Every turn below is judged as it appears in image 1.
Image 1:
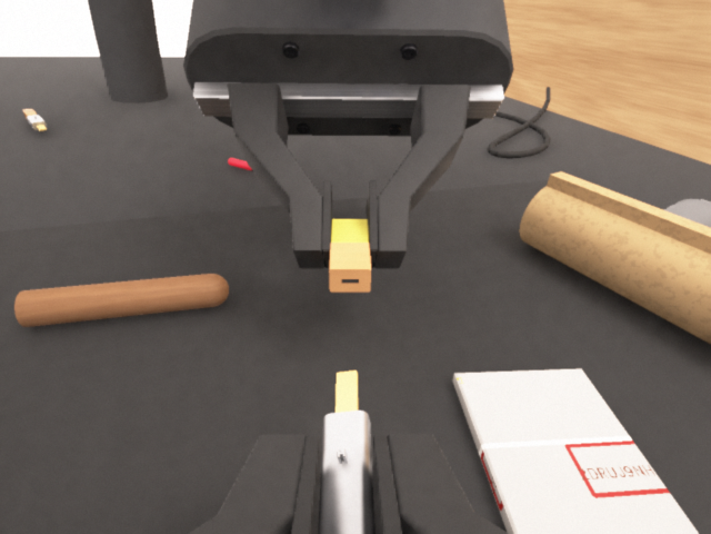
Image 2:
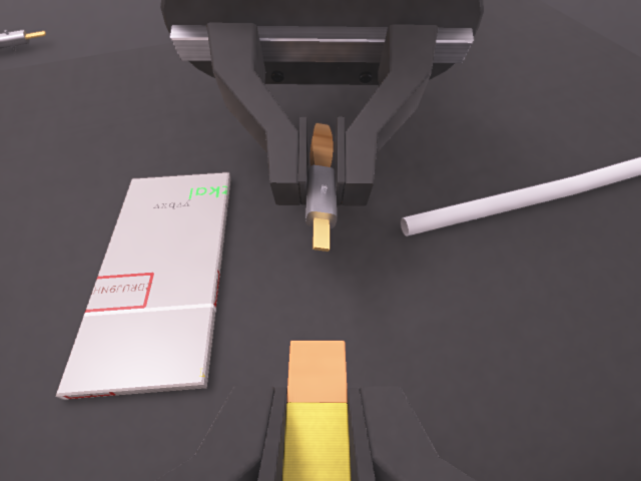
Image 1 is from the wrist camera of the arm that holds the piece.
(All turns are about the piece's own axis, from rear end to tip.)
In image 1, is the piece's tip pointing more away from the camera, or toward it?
Away
